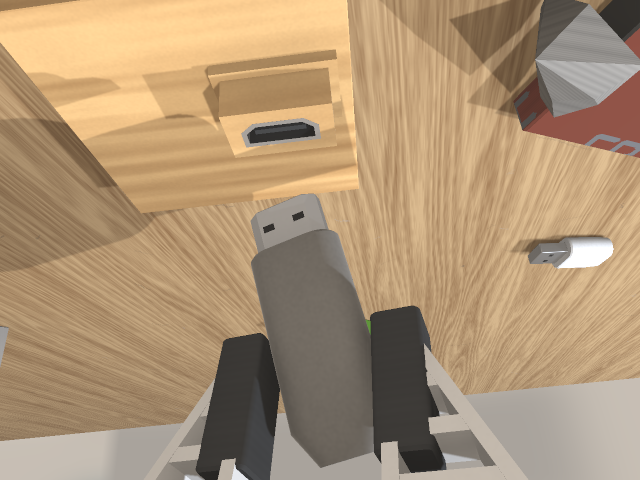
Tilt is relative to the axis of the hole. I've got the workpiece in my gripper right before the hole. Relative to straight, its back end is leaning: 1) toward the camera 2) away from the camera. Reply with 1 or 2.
2
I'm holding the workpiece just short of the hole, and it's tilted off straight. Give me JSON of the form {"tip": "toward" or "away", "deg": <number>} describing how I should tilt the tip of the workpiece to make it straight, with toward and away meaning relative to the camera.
{"tip": "away", "deg": 2.4}
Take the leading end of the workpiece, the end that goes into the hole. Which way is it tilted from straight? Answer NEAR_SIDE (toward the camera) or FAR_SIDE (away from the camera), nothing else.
NEAR_SIDE
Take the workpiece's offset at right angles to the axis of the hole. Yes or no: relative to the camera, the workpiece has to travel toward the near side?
No
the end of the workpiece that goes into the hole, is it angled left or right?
left
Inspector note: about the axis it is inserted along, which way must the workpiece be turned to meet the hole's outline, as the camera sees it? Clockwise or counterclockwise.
clockwise
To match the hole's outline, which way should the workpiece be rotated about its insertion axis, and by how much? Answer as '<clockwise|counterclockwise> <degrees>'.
clockwise 13.8
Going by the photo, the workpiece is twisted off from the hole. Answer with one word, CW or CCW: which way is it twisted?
CCW
